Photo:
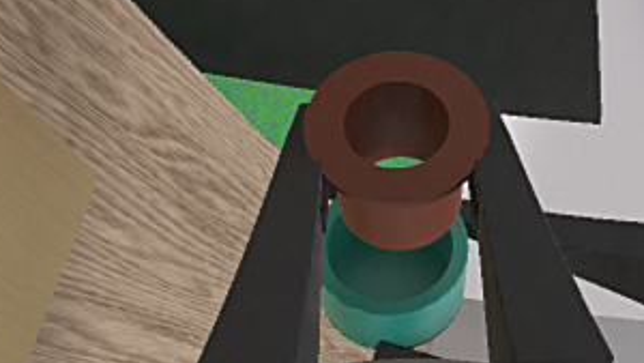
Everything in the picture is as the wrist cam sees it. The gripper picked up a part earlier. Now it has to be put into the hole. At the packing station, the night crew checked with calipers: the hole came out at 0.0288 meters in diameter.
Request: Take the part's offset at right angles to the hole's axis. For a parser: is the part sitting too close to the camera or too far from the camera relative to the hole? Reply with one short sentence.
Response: It is too close to the camera.

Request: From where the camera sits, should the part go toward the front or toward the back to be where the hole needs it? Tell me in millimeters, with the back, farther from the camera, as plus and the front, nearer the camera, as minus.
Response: +3 mm

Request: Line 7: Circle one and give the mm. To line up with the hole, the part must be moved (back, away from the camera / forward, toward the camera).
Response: Back, away from the camera, 3 mm

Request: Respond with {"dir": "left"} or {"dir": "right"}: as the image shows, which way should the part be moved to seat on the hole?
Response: {"dir": "left"}

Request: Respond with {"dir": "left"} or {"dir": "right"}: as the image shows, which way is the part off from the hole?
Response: {"dir": "right"}
